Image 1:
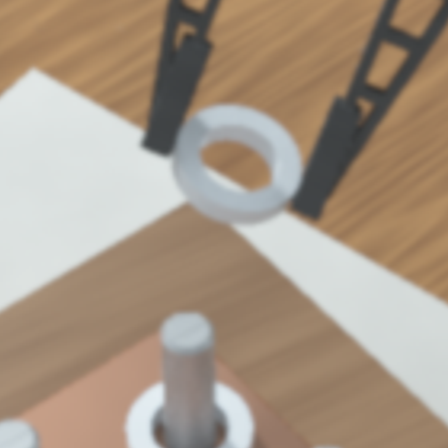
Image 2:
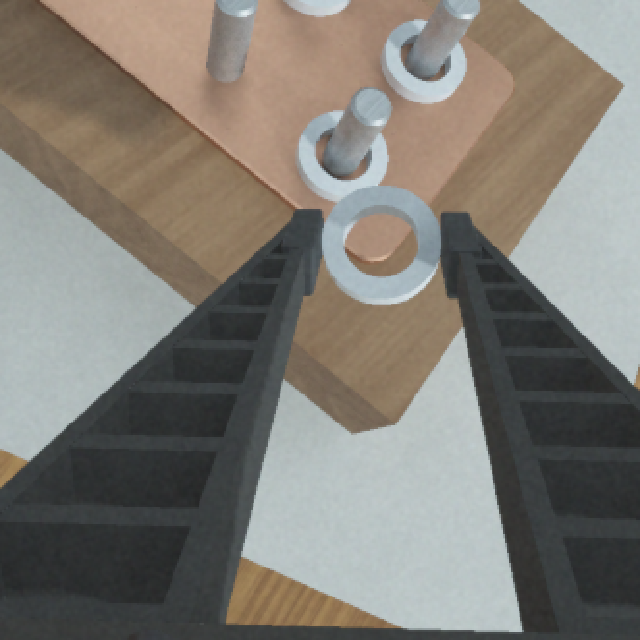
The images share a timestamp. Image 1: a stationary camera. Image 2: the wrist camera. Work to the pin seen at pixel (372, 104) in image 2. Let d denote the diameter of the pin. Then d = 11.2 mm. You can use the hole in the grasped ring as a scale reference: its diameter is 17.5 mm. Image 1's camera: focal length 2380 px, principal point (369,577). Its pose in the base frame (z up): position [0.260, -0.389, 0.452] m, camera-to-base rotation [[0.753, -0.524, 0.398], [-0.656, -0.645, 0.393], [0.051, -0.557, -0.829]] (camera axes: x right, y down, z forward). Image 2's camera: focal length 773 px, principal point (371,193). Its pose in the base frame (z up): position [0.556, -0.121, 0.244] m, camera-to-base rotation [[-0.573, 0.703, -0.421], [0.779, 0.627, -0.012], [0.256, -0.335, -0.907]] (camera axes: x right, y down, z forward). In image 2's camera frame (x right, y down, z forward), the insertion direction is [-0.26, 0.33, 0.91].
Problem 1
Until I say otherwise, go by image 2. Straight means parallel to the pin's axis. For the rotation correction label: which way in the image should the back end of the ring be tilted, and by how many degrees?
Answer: Right, 15°

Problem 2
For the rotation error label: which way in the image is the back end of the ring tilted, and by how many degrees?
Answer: Left, 15°

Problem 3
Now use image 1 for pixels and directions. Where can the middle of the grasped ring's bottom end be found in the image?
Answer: (233,173)

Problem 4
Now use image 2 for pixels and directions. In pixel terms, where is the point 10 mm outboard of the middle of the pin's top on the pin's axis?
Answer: (382,86)

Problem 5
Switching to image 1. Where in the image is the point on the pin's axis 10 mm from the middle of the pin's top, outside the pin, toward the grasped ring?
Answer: (187,298)

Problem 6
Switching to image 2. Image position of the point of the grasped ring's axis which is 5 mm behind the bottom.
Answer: (381,241)

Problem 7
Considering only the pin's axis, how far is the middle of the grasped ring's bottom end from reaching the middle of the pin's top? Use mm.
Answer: 6 mm

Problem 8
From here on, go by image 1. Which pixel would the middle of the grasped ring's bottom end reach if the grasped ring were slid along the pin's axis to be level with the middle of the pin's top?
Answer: (233,191)

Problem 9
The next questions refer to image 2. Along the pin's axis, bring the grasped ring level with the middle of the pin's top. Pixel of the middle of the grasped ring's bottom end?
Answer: (375,254)

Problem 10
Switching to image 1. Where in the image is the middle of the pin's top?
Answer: (187,330)

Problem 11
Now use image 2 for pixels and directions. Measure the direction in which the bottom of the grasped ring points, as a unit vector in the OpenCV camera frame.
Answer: [0.01, 0.39, 0.92]

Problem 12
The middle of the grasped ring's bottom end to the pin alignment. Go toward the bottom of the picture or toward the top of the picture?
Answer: Up

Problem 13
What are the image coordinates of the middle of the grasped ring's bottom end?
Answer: (381,248)

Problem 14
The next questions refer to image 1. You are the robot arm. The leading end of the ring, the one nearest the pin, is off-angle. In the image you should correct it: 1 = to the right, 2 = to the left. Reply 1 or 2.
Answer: 1
